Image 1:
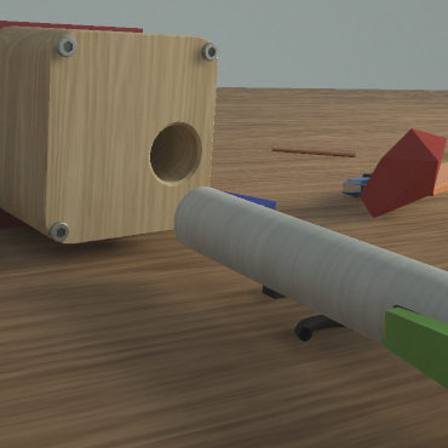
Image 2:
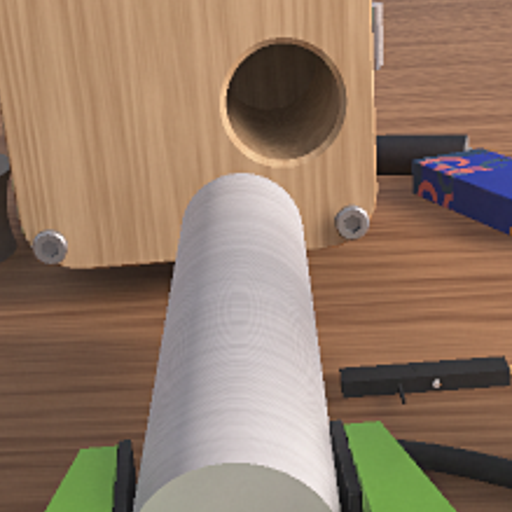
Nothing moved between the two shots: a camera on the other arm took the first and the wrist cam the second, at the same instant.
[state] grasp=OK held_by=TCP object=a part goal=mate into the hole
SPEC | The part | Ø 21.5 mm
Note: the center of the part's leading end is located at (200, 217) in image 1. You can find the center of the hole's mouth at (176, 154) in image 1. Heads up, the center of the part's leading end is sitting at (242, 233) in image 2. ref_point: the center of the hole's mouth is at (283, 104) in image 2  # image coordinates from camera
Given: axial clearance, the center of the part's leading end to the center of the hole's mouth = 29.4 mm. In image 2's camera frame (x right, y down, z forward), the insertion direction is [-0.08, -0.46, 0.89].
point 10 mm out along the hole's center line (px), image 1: (192, 159)
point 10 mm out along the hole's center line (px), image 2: (287, 114)
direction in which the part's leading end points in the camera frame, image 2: [-0.04, -0.46, 0.89]
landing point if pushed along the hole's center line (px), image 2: (236, 190)
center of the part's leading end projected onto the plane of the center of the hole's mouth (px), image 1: (150, 198)
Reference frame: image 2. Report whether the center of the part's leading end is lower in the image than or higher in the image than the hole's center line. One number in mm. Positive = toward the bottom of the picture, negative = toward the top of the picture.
16.6
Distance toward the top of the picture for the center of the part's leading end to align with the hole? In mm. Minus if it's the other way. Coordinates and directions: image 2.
16.6
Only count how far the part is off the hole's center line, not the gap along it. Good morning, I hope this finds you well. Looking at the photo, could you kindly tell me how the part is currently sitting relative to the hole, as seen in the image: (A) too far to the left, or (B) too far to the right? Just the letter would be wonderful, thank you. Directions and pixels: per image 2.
A
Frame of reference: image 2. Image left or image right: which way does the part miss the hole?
Image left
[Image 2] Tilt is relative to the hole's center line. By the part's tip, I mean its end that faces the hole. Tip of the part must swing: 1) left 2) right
1
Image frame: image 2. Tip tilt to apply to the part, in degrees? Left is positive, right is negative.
+2.6°
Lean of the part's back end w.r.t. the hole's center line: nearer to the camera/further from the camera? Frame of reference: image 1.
nearer
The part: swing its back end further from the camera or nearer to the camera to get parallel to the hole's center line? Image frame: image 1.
further
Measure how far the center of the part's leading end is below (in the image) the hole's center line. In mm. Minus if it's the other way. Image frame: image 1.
18.5
